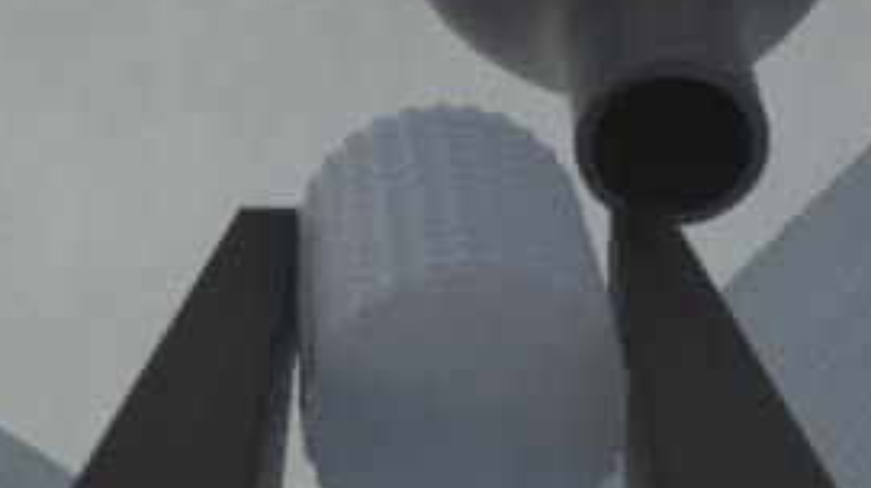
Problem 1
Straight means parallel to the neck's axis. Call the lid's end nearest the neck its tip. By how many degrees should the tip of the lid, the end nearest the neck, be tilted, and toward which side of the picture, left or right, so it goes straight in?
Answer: 6° to the right
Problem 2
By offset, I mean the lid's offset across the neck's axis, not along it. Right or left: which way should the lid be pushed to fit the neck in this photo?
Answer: It should be pushed to the right.
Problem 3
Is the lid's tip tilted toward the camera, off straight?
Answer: No.
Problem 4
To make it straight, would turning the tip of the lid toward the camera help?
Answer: Yes
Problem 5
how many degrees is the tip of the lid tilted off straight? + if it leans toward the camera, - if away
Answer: -3°
